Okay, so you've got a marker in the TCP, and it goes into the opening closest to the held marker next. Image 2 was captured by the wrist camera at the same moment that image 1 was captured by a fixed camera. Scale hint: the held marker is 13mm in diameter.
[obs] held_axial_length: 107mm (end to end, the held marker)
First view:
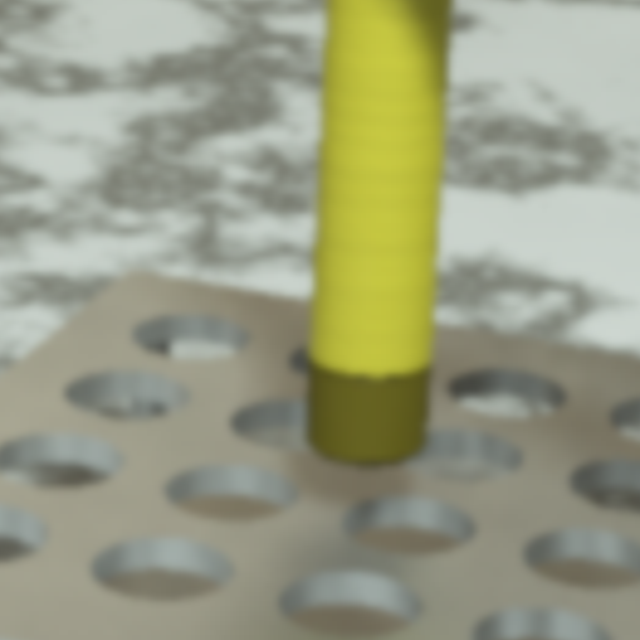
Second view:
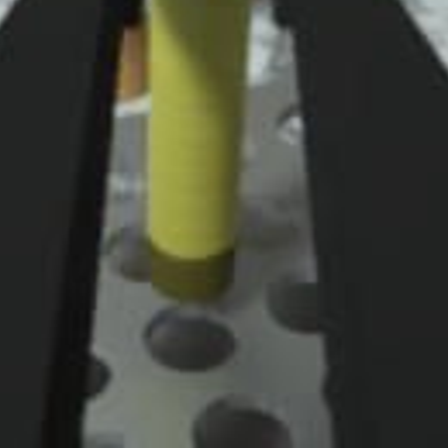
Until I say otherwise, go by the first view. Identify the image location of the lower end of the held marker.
(365, 448)
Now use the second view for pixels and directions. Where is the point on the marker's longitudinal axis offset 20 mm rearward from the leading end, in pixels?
(194, 181)
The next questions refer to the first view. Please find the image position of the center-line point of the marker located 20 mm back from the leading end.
(375, 270)
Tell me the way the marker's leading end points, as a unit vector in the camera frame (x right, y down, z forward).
[-0.08, 0.97, 0.24]
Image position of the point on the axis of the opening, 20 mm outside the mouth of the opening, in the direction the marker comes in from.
(423, 351)
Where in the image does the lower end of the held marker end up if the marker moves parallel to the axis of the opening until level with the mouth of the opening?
(361, 506)
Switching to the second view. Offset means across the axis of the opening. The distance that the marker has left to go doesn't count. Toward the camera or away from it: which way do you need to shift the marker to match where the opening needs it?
Toward
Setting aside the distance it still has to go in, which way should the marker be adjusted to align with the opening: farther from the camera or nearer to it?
Nearer
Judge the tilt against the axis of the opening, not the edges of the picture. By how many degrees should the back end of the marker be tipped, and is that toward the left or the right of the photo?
2°, toward the left.
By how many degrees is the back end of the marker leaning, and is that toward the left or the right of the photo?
2°, toward the right.
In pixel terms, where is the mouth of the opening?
(191, 336)
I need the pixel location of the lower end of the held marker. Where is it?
(190, 278)
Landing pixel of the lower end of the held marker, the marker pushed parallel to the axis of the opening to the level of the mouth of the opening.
(191, 306)
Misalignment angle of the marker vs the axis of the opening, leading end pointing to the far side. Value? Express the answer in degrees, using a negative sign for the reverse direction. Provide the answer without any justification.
-3
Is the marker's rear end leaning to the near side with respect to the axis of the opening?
no
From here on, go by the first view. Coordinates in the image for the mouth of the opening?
(408, 524)
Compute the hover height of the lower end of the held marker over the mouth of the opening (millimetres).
7 mm
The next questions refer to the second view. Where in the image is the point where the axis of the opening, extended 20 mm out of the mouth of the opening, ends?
(190, 250)
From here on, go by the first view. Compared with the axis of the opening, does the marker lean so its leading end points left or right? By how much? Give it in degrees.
right, 1°
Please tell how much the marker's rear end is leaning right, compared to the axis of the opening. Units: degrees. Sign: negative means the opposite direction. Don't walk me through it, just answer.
-1
